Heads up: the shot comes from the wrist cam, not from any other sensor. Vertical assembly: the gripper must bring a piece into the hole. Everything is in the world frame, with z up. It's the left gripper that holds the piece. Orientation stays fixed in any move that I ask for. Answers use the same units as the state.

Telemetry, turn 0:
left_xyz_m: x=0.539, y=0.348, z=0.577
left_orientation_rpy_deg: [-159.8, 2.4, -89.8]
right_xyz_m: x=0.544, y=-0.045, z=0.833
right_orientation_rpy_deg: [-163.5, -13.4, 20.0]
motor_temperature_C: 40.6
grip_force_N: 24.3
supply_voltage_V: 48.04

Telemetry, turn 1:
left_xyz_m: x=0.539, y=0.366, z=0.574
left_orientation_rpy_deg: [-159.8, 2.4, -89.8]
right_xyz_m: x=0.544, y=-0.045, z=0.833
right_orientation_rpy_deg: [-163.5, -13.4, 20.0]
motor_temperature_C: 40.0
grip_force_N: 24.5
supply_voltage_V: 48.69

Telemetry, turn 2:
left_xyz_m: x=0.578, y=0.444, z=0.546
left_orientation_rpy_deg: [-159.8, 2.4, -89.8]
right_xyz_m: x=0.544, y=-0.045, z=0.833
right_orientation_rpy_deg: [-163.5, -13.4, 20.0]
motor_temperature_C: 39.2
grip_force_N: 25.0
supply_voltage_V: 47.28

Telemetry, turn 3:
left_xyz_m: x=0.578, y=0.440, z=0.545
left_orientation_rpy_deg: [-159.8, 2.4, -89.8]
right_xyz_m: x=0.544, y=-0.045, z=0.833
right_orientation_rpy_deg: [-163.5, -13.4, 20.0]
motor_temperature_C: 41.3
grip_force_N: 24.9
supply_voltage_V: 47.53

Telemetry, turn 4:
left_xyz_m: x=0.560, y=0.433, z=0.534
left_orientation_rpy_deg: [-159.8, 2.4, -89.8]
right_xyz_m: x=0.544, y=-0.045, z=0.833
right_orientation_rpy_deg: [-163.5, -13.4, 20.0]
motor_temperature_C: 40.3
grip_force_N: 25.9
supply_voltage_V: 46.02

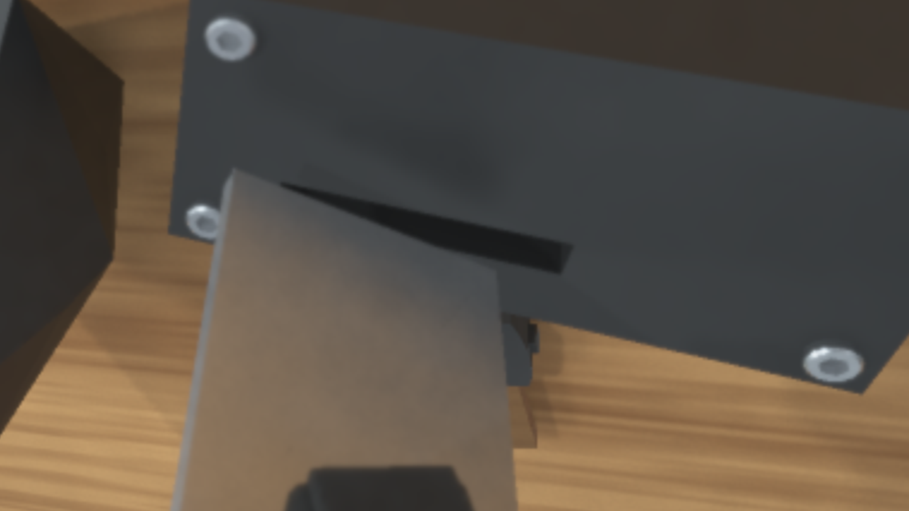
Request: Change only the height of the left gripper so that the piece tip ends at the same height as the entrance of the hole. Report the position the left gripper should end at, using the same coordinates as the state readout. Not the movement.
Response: x=0.560, y=0.433, z=0.525
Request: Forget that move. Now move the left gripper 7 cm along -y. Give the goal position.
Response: x=0.560, y=0.363, z=0.534
